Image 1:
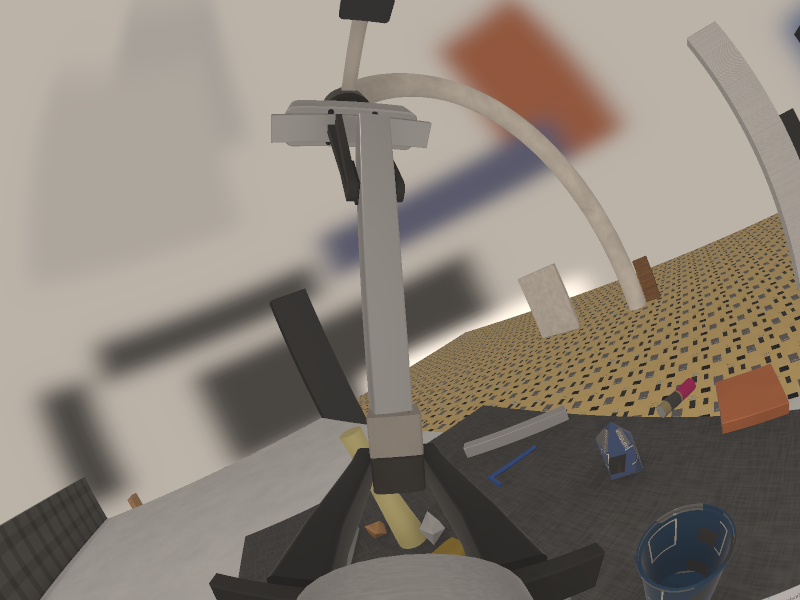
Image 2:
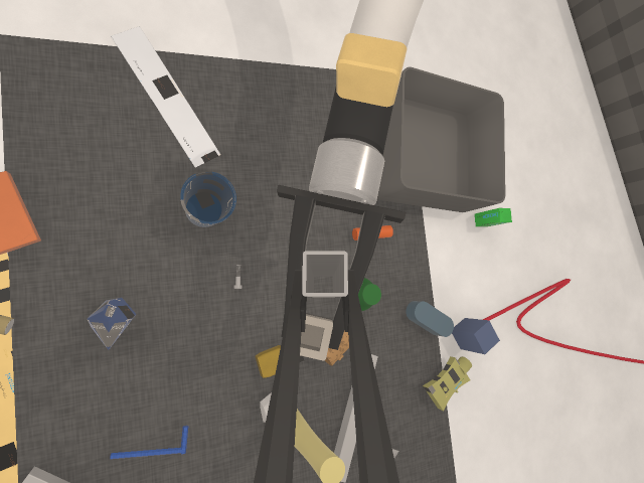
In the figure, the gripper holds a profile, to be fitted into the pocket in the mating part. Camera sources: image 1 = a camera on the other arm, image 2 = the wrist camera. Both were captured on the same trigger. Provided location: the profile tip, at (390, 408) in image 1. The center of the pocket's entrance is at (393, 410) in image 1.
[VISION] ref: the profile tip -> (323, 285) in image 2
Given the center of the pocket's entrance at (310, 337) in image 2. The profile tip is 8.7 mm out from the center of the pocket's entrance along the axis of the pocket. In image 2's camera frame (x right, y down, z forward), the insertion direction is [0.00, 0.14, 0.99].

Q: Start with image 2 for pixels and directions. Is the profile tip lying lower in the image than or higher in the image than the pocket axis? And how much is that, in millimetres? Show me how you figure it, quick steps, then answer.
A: Tip at (323, 285), pocket at (310, 337)
Gap along the axis ≈ 8.7 mm
Pushed straight in, it lands at (323, 286)
Its miss has a component of 51.0 px toward the top of the picture
Scale that way ≈ 1.48 px/mm
Offset = 51.0 / 1.48 = 34.5 mm
So: Higher, 34.5 mm
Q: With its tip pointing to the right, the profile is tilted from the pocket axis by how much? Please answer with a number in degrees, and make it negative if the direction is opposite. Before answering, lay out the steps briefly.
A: Tip at (323, 285)
50 mm back along its center line: (323, 283)
If it were straight, that would be at (323, 283)
The difference has a component of 0.3 px to the right
At about 1.85 px/mm, that's 0.3 / 1.85 = 0.2 mm
Its rear end leans asin(0.2 / 50) = 0° that way
So: 0
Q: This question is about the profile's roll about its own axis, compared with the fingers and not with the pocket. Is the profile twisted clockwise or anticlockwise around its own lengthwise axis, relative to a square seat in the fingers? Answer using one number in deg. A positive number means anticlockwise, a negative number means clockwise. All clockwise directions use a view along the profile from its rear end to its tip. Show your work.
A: Across its tip, its midline runs from (312, 285) to (334, 285)
Square in the fingers, that would run from (312, 285) to (334, 285)
So it's rolled about 0°
So: 0
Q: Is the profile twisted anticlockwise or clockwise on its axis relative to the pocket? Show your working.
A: Across its tip, its midline runs from (312, 285) to (334, 285)
Matched to the pocket, that would run from (312, 283) to (334, 288)
So it's rolled about 13° anticlockwise
So: Anticlockwise
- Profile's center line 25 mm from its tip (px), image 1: (385, 347)
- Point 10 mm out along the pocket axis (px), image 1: (391, 391)
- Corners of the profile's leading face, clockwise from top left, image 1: (369, 407), (403, 403), (413, 410), (375, 415)
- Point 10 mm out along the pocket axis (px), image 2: (310, 338)
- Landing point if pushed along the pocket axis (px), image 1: (392, 429)
